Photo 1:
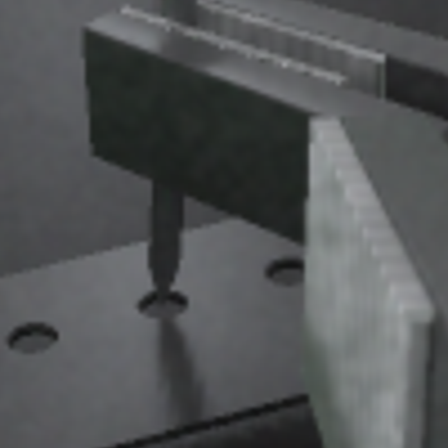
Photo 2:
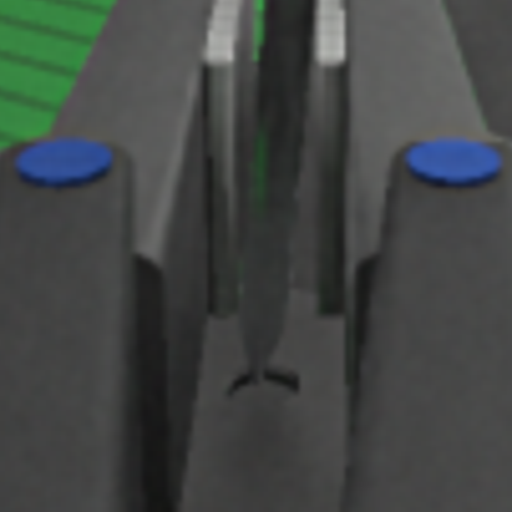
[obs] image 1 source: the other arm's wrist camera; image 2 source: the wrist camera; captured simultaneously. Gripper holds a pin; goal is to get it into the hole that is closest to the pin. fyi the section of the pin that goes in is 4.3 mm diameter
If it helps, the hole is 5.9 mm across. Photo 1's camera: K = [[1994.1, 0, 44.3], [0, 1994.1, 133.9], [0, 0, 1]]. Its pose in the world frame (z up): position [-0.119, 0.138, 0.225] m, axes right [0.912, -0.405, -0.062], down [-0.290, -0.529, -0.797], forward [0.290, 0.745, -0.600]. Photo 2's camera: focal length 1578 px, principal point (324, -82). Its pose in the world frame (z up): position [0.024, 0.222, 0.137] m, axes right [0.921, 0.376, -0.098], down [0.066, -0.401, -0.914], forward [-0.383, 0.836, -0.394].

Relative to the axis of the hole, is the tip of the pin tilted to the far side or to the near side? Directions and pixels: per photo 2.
far side
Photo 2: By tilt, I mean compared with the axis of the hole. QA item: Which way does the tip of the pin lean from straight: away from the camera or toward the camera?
The tip leans 4° away from the camera.
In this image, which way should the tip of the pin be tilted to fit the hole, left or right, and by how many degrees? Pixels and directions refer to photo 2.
Right, 7 degrees
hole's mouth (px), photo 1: (162, 304)
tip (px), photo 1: (161, 305)
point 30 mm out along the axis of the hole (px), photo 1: (146, 112)
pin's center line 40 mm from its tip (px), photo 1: (178, 36)
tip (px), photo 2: (256, 384)
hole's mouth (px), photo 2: (261, 384)
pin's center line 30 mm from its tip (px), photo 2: (282, 83)
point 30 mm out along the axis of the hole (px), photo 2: (245, 74)
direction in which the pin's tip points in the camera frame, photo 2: [-0.09, 0.94, 0.34]
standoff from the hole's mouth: 0.2 mm
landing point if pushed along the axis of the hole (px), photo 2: (256, 386)
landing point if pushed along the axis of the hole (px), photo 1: (161, 306)
